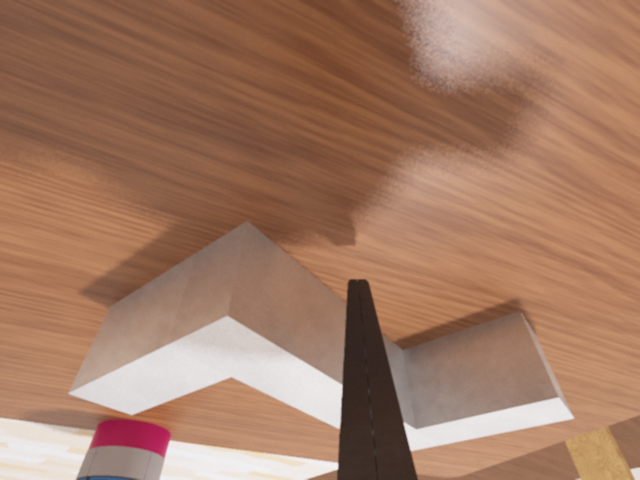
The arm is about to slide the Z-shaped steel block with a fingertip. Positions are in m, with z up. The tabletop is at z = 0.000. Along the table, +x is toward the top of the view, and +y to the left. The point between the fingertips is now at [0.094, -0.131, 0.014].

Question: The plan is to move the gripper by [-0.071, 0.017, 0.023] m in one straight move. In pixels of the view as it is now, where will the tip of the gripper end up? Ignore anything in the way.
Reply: [304, 444]

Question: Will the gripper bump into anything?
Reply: Yes
